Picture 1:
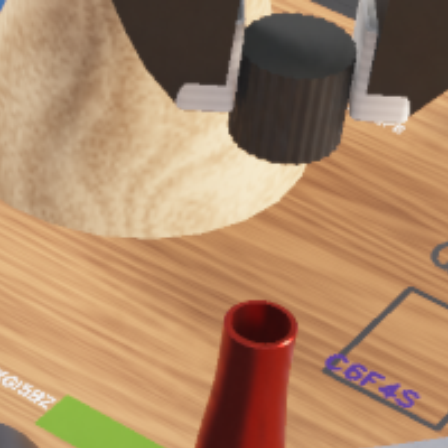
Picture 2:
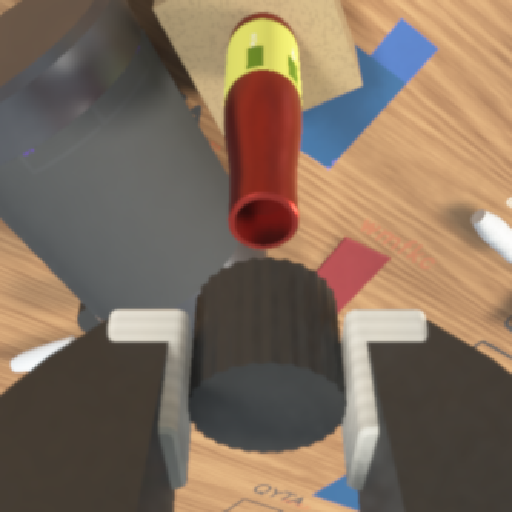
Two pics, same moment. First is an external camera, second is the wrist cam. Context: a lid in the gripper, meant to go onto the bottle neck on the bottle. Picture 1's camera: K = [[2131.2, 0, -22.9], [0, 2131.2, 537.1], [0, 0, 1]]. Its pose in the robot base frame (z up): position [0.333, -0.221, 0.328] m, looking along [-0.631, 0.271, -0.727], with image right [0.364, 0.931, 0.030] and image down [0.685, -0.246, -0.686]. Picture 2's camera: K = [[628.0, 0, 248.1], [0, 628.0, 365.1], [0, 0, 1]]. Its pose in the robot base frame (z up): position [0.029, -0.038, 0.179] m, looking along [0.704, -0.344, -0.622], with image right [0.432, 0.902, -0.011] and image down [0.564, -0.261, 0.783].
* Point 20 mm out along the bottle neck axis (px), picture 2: (264, 304)
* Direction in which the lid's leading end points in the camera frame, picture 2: [0.01, -0.78, 0.62]
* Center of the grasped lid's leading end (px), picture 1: (284, 130)
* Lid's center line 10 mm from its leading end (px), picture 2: (266, 369)
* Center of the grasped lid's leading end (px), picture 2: (265, 310)

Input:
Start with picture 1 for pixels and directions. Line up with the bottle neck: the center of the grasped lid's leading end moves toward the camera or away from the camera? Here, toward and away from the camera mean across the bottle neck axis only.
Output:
Toward

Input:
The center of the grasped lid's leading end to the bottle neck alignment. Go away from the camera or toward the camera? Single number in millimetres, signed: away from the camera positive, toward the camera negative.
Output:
-11.1
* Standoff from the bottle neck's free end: 31.9 mm
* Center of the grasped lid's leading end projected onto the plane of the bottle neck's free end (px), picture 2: (264, 169)
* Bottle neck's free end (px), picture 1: (260, 323)

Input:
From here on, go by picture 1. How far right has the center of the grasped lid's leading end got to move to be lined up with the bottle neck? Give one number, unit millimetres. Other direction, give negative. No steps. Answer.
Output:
1.4

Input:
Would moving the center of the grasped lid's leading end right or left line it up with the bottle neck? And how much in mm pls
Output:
Right, 1.4 mm
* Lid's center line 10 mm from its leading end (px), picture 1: (292, 79)
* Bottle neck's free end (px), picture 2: (263, 223)
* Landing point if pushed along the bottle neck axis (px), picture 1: (259, 281)
